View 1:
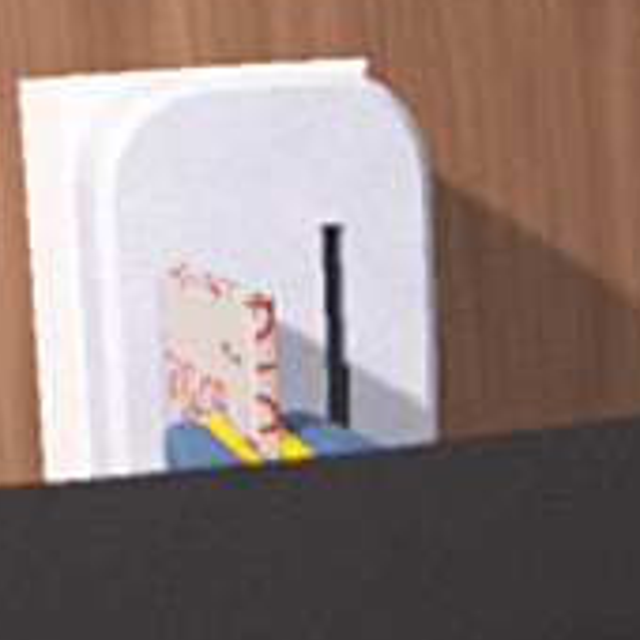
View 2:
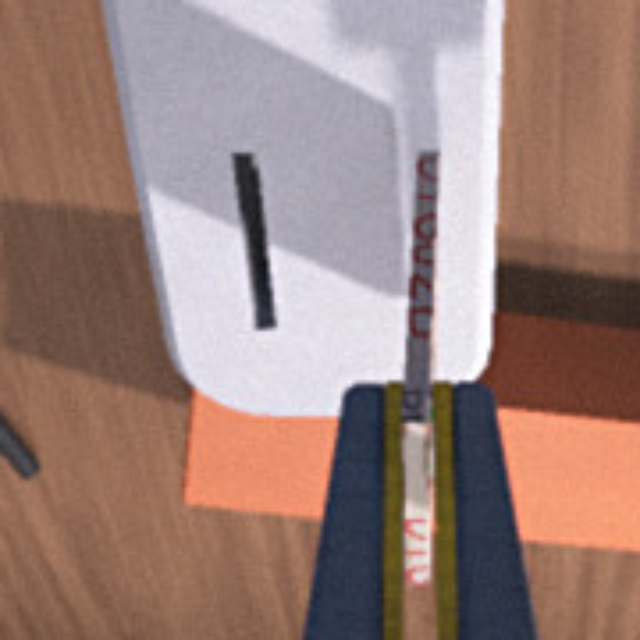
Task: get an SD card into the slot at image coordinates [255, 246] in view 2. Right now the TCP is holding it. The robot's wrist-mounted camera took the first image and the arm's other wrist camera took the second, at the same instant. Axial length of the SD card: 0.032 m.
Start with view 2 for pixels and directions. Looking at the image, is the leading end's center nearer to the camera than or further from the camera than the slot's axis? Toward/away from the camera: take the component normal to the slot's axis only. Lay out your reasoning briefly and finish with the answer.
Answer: View 2: leading end at (429, 241), slot at (255, 246)
View 1: leading end at (177, 382), slot at (337, 341)
Let g be the gap along the axis, d the offset away from view 2's camera, and s the offset to the right in view 2
s ≈ 17.3 mm
In view 2 it looks -2.3 mm out along the axis: 0.69 g + 0.72 d - 0.06 s = -2.3
In view 1 it looks 11.7 mm across the axis (down is positive): -0.87 d + 0.49 s = 11.7
Solving: g = 2.0 mm, d = -3.7 mm
Answer: nearer
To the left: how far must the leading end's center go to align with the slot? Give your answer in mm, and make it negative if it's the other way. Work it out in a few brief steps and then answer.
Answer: Leading end at (429, 241), slot at (255, 246)
Gap along the axis ≈ 2.1 mm
Pushed straight in, it lands at (428, 227)
Its miss has a component of 172.2 px to the right
Scale that way ≈ 9.98 px/mm
Offset = 172.2 / 9.98 = 17.3 mm
Answer: +17.3
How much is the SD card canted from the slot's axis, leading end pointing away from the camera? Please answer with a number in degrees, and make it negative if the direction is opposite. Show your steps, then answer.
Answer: If it were straight, the SD card would be seen about 43° from end-on
It's seen about 45° from end-on
Its tail end leans 45 - 43 = 2° further from the camera, so its leading end points nearer to the camera
Answer: -2
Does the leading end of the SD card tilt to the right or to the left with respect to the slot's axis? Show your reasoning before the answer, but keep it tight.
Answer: Leading end at (429, 241)
30 mm back along its center line: (416, 491)
If it were straight, that would be at (433, 485)
The difference has a component of 15.9 px to the left
At about 11.84 px/mm, that's 15.9 / 11.84 = 1.3 mm
Its tail end leans asin(1.3 / 30) = 2° that way, so its leading end points to the right
Answer: right
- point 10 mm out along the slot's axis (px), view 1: (366, 358)
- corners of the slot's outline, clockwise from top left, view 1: (320, 224), (343, 223), (351, 453), (328, 456)
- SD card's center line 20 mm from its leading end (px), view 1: (229, 419)
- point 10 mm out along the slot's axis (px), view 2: (248, 317)
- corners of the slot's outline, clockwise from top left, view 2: (231, 153), (257, 153), (277, 329), (254, 329)
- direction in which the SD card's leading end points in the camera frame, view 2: [0.05, -0.76, 0.65]
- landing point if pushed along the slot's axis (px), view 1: (173, 378)
